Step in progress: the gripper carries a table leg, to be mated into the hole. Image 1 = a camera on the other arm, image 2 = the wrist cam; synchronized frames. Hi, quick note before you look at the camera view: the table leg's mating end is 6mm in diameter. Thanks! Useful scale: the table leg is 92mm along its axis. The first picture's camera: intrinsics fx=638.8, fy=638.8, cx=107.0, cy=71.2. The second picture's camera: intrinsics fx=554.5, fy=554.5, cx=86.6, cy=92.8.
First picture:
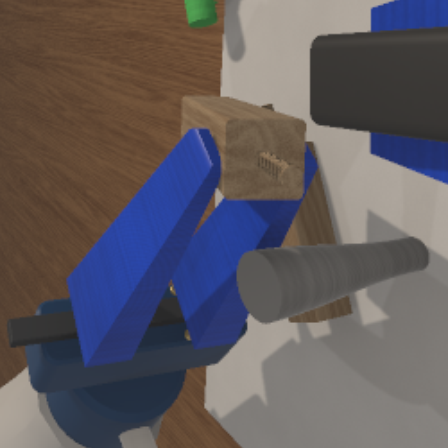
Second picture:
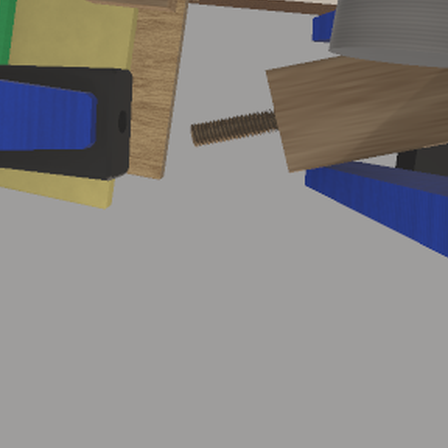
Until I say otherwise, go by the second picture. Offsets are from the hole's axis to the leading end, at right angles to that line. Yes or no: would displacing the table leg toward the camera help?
No

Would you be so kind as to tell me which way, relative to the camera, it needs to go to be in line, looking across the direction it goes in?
Away from the camera

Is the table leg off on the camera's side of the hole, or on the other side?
the camera's side

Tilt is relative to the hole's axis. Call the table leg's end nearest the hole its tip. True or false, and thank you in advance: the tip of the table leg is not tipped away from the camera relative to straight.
True

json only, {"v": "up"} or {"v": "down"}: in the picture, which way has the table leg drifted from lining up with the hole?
{"v": "down"}

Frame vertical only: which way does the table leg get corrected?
Toward the top

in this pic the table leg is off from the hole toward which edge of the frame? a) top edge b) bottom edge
b

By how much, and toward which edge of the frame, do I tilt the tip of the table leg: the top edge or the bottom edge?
15.3° toward the top edge

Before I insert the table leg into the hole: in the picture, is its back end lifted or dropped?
Lifted

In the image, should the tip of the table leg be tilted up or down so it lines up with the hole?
up
